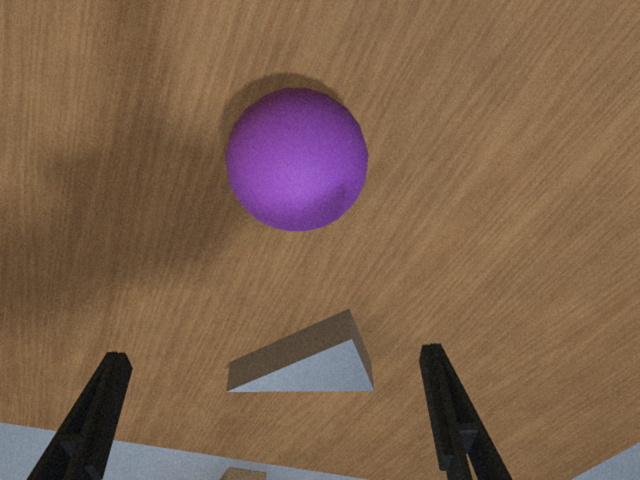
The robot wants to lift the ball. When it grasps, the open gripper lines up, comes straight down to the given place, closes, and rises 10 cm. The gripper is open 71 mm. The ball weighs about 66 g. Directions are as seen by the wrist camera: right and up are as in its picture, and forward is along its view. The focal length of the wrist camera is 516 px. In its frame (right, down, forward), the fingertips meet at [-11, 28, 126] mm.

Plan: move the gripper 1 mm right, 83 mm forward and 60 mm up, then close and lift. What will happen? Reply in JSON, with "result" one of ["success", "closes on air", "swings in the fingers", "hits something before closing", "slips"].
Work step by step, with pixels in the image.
Open fingertips: [209, 162] and [383, 159]
Their height above the table: 36 mm
Way in: clear.
The fingers overlap it by 23 mm from their tips.
Width at the pads: 56 mm
Once gripped, the pads press on it about 10° from head-on.
Weight: about 66 g
Center of mass: [297, 161], 5 mm horizontally from the middle of where it's gripped
The pads can hold that.
Answer: {"result": "success"}

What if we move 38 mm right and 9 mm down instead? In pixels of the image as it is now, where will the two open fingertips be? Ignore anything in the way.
[286, 395] and [575, 387]

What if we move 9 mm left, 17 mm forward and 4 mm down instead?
[120, 359] and [375, 353]
